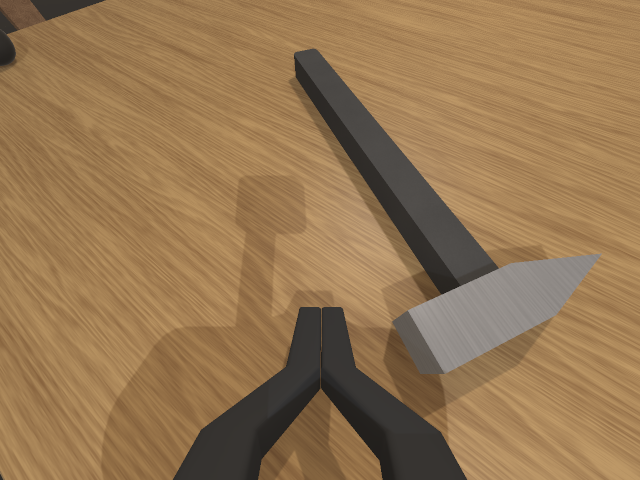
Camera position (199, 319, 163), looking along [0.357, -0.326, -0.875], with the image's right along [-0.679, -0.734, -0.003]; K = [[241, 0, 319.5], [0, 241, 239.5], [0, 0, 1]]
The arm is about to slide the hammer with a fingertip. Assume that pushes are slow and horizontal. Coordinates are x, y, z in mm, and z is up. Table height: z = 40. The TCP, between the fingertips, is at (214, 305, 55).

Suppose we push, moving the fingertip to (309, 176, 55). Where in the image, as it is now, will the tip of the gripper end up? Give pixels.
(360, 101)

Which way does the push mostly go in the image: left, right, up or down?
up

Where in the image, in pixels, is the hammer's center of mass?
(461, 275)

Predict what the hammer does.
It slides, and turns clockwise by about 15° (seen from above).

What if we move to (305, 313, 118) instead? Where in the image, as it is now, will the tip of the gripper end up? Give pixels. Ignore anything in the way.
(113, 87)

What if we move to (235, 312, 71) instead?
(272, 283)

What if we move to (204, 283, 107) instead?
(408, 249)
